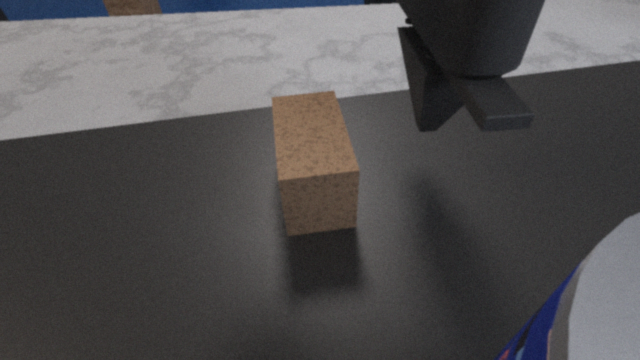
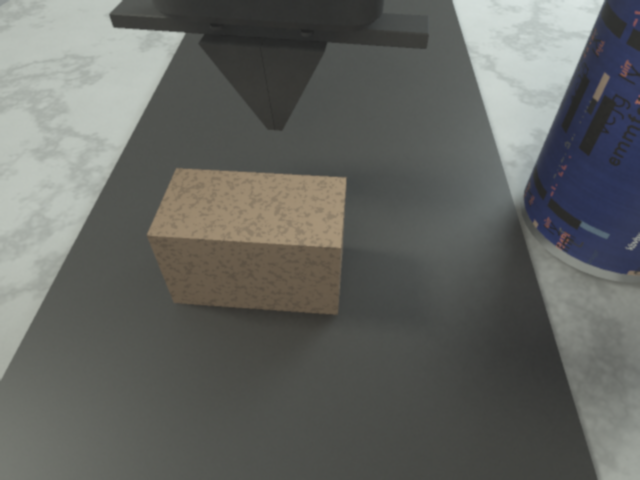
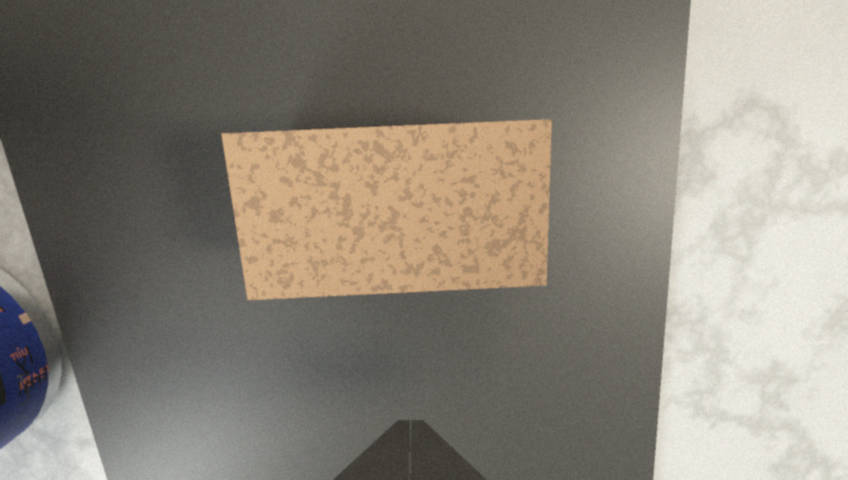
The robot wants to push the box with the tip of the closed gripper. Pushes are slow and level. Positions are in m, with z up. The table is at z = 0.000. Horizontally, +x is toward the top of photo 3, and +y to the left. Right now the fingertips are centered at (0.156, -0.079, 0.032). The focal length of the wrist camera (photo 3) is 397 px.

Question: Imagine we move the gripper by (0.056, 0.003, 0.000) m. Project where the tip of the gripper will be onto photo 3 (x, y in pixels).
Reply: (394, 228)

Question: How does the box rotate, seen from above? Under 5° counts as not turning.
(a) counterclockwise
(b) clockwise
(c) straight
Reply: c
